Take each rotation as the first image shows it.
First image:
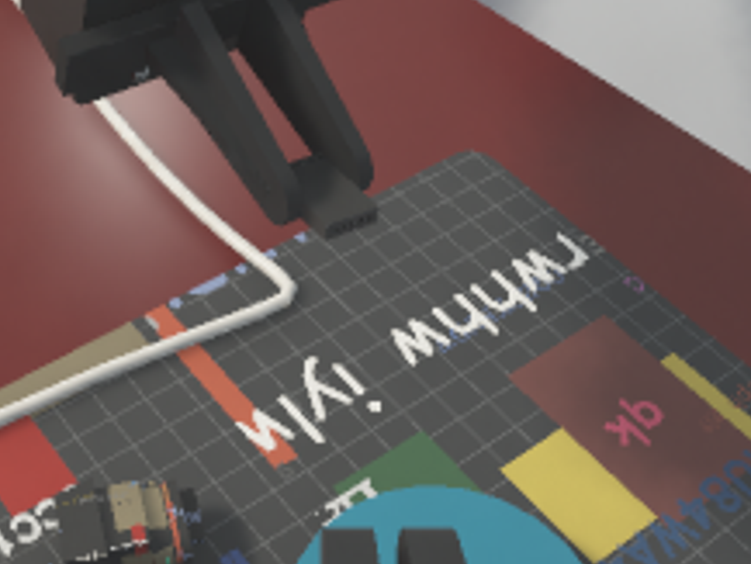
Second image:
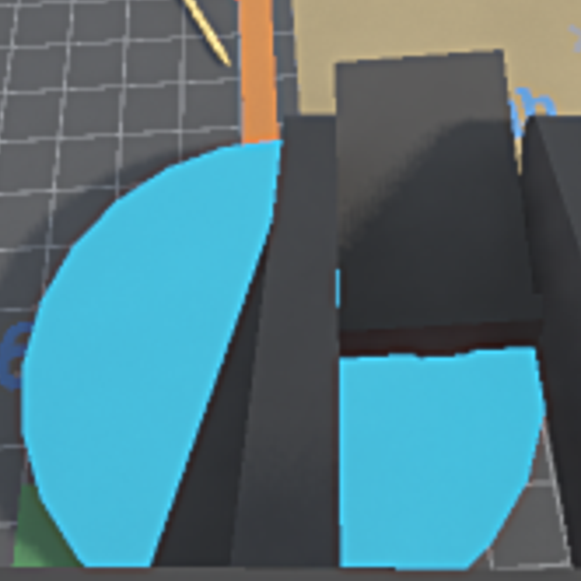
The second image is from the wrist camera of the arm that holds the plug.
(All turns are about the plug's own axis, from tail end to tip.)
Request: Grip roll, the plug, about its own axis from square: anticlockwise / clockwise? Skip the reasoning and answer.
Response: clockwise

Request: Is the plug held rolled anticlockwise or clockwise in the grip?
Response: clockwise
